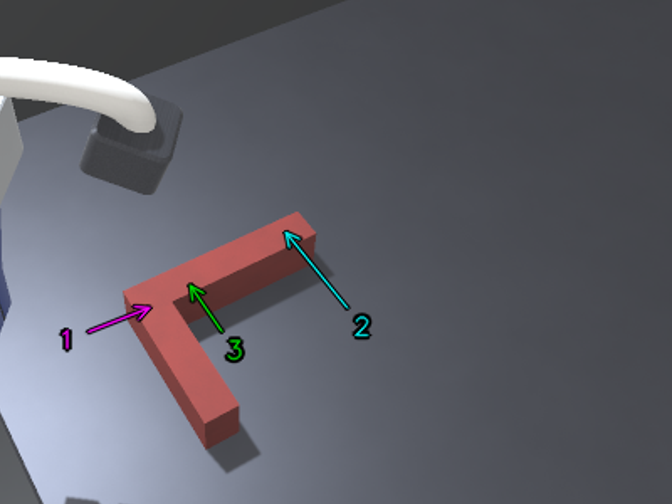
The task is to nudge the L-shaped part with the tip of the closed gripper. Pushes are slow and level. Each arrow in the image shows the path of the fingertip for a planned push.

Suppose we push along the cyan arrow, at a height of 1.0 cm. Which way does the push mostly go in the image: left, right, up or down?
up

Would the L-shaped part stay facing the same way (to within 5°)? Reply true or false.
false
